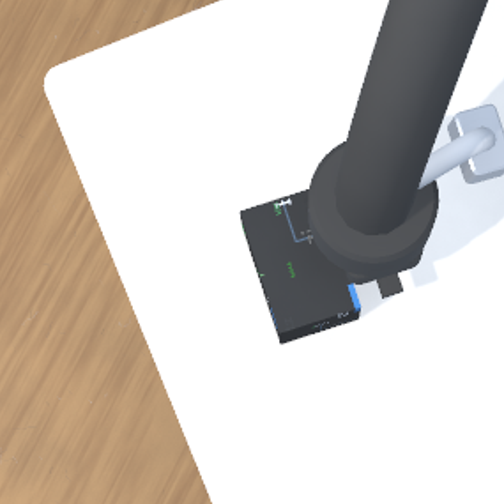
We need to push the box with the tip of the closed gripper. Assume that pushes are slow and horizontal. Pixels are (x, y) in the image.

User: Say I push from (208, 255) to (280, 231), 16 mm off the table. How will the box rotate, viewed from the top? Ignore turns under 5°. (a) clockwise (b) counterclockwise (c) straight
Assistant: a
